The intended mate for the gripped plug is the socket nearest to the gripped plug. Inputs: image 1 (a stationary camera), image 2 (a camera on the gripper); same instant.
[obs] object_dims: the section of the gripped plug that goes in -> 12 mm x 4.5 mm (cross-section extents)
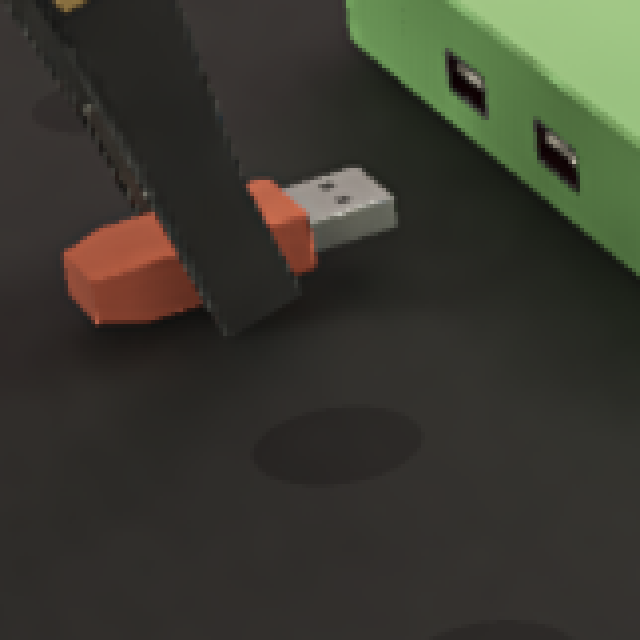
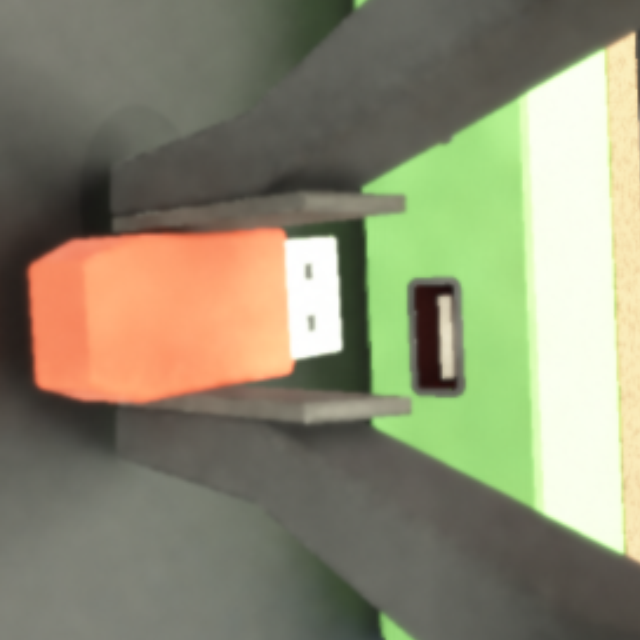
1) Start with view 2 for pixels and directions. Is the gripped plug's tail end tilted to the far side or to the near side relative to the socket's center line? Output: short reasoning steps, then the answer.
If it were straight, the gripped plug would be seen about 29° from end-on
It's seen about 31° from end-on
Its tail end leans 31 - 29 = 2° to the far side, so its leading end points to the near side
Final answer: Far side
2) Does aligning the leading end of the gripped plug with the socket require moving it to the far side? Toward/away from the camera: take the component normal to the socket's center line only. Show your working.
View 2: leading end at (320, 294), socket at (435, 337)
View 1: leading end at (377, 196), socket at (556, 155)
Let g be the gap along the axis, d the offset away from view 2's camera, and s the offset downward in view 2
s ≈ -6.2 mm
In view 2 it looks 10.7 mm out along the axis: 0.42 g + 0.91 d + 0.04 s = 10.7
In view 1 it looks 23.9 mm out along the axis: 0.94 g + 0.12 d - 0.33 s = 23.9
Solving: g = 23.1 mm, d = 1.4 mm
Final answer: No
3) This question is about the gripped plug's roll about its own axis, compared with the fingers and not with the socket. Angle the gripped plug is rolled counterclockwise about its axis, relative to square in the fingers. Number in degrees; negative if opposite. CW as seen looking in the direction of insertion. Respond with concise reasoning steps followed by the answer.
Across its leading end, its midline runs from (317, 237) to (323, 350)
Square in the fingers, that would run from (317, 237) to (323, 350)
So it's rolled about 0°
Final answer: 0
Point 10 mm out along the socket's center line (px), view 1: (487, 173)
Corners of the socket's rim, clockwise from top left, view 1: (535, 122), (575, 154), (578, 188), (538, 157)
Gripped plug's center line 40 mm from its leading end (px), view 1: (87, 286)
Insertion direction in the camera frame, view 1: [0.85, -0.24, 0.47]
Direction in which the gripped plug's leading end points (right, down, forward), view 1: [0.84, -0.28, 0.47]
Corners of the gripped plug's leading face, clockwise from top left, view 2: (298, 239), (336, 236), (342, 350), (304, 350)
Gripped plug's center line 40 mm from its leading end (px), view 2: (67, 324)
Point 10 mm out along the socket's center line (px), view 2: (397, 342)
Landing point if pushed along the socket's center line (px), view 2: (417, 286)
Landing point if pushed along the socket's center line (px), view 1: (539, 154)
